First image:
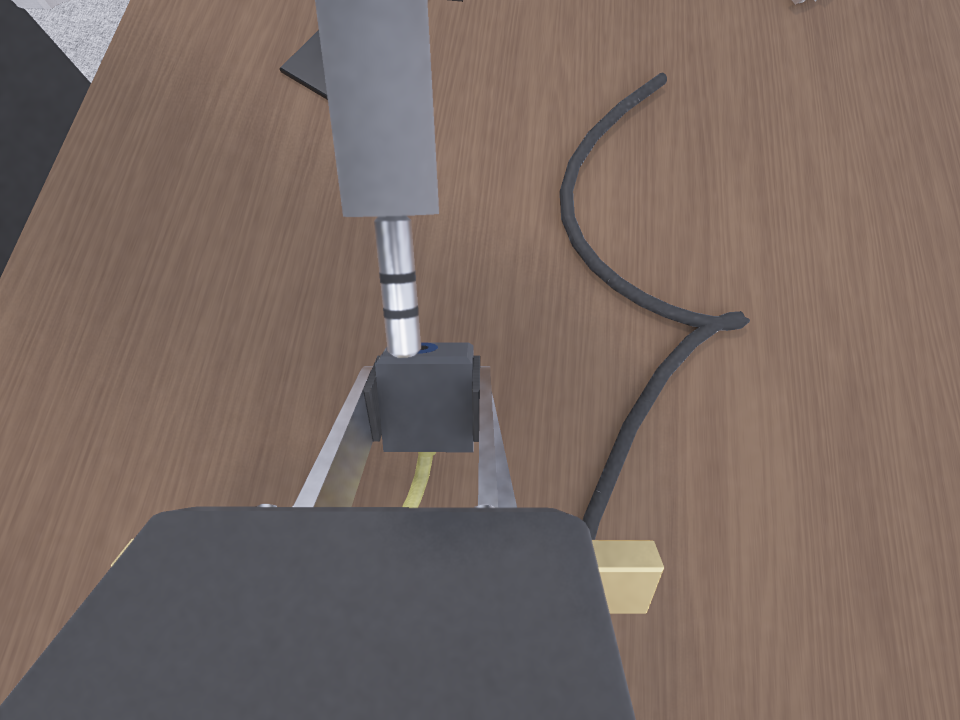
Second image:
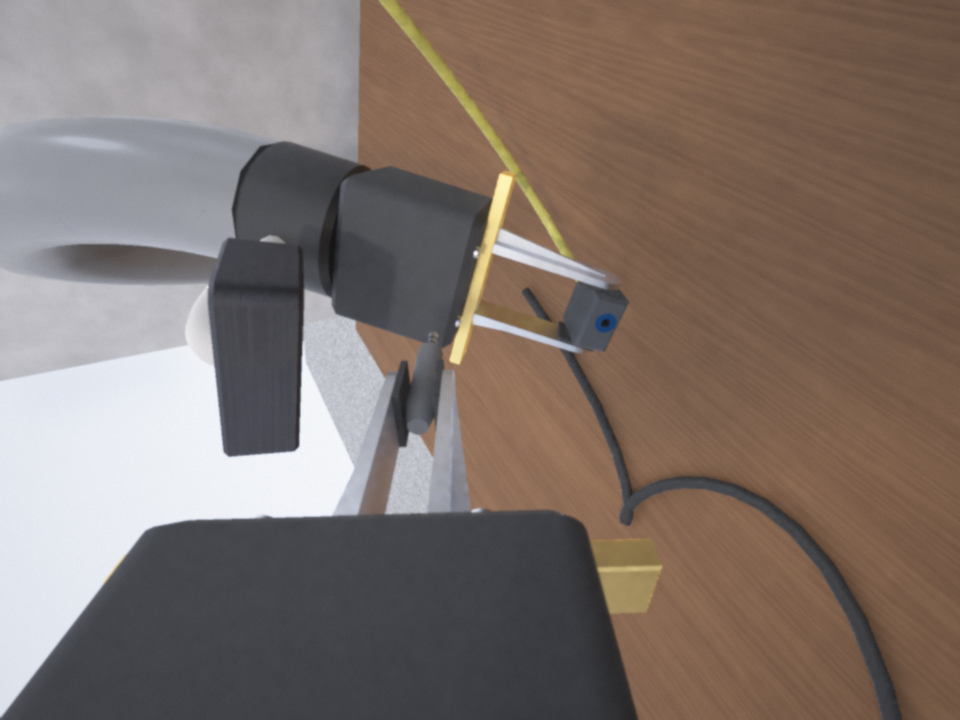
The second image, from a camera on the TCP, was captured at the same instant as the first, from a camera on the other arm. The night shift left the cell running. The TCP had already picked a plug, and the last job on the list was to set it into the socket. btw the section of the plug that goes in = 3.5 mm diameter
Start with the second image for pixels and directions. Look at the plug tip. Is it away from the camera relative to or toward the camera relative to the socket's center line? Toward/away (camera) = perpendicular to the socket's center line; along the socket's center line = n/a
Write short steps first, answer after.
The second image: leading end at (433, 334), socket at (605, 323)
The first image: leading end at (404, 353), socket at (421, 347)
Let g be the gap along the axis, d the offset away from the second image's camera, and s the offset to the right in the second image
s ≈ -70.7 mm
In the second image it looks -27.8 mm out along the axis: 0.54 g + 0.79 d + 0.28 s = -27.8
In the first image it looks -0.5 mm out along the axis: 0.95 g + 0.11 d + 0.31 s = -0.5
Solving: g = 25.8 mm, d = -27.7 mm
Final answer: Toward
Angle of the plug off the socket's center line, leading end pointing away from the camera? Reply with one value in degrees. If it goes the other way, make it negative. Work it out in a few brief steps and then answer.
If it were straight, the plug would be seen about 30° from end-on
It's seen about 29° from end-on
Its tail end leans 30 - 29 = 1° toward the camera, so its leading end points away from the camera
Final answer: 1
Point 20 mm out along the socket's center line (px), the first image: (417, 281)
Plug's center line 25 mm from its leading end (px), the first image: (379, 79)
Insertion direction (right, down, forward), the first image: [0.00, 0.94, 0.34]
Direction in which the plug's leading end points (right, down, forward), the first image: [0.02, 0.94, 0.34]
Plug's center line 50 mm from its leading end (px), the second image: (419, 419)
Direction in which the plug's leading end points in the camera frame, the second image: [-0.02, -0.51, 0.86]
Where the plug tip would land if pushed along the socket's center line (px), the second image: (438, 305)
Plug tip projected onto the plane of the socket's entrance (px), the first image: (418, 542)
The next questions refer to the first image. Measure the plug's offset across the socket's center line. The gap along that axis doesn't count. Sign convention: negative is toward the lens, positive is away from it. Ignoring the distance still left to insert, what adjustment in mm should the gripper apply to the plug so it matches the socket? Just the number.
75.8
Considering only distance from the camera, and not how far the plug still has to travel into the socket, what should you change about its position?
Move it farther from the camera
